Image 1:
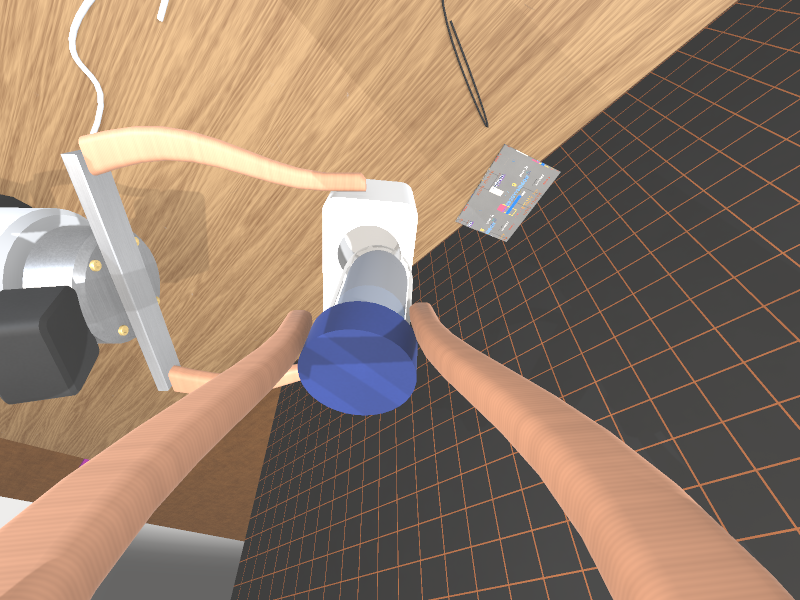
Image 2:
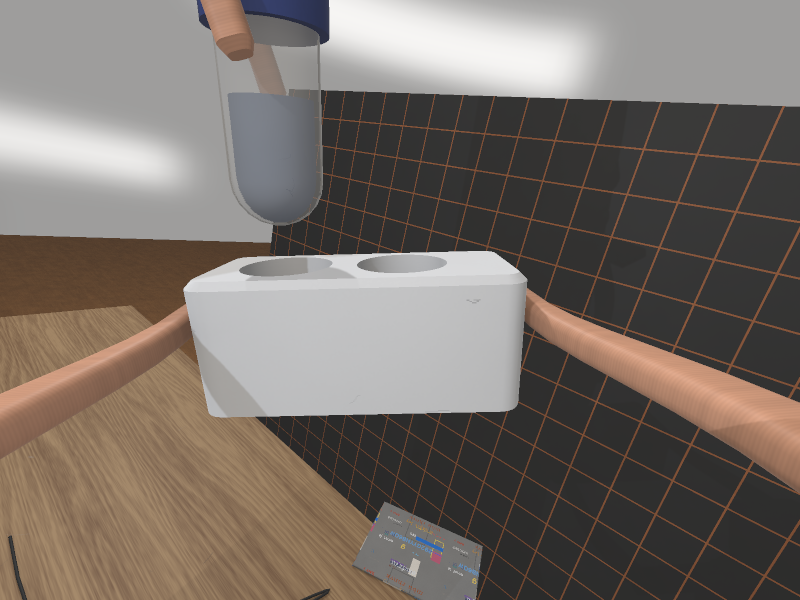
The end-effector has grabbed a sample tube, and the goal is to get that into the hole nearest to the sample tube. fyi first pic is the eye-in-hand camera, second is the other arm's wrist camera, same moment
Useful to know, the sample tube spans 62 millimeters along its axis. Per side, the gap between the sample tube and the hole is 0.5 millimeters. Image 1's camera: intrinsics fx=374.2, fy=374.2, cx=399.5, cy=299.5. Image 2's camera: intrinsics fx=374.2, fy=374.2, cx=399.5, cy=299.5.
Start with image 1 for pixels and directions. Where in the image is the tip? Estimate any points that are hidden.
(381, 263)
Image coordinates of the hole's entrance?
(369, 255)
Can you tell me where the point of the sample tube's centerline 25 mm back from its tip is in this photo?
(373, 298)
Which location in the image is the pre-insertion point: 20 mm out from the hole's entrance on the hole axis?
(367, 276)
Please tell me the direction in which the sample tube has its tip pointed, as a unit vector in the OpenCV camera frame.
[0.06, -0.56, 0.83]
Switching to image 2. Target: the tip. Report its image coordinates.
(280, 223)
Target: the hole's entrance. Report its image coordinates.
(287, 265)
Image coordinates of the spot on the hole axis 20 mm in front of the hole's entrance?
(279, 198)
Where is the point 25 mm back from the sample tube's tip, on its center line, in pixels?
(274, 136)
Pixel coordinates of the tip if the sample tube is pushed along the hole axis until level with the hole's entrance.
(285, 262)
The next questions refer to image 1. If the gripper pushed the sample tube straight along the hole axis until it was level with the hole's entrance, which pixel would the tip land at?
(381, 252)
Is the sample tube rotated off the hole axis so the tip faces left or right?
right
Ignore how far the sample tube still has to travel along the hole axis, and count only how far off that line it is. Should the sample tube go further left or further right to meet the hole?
left
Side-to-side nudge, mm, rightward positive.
-5 mm
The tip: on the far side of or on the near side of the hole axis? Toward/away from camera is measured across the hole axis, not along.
near side
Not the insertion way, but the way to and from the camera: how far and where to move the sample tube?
2 mm farther from the camera
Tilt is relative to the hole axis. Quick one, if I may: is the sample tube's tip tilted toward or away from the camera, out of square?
Toward
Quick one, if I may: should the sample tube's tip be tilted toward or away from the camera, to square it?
Away
